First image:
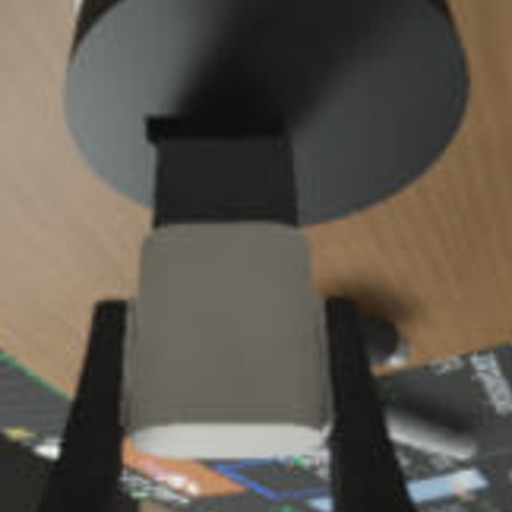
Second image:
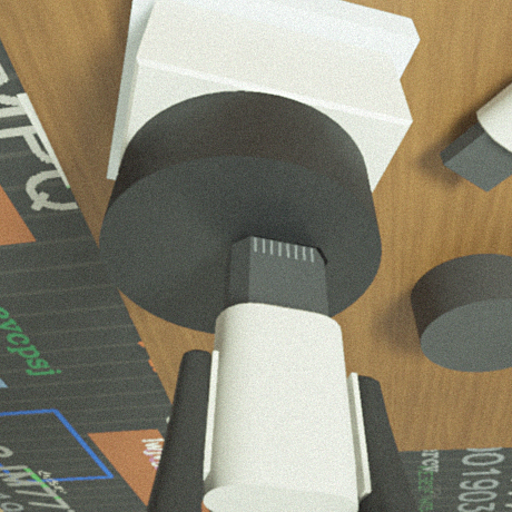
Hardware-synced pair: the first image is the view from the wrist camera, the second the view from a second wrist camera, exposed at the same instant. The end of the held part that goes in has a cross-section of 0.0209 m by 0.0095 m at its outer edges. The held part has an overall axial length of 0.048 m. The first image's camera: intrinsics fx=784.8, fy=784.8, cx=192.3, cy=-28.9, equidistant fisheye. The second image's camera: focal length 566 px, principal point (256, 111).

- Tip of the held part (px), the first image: (224, 156)
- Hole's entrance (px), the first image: (213, 136)
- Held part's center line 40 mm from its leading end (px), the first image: (226, 390)
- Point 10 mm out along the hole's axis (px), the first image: (213, 186)
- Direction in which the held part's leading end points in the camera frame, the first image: [0.02, -0.61, 0.79]
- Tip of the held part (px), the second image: (277, 254)
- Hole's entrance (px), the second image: (281, 255)
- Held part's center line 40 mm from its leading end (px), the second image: (280, 452)
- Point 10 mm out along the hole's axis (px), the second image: (282, 294)
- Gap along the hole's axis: 2.0 mm
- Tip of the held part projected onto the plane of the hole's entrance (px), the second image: (277, 247)
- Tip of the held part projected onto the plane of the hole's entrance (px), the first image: (224, 146)
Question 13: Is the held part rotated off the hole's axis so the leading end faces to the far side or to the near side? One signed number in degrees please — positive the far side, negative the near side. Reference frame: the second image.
0.0
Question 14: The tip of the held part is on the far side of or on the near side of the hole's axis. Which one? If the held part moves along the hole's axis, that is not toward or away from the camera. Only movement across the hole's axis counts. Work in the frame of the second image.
Near side
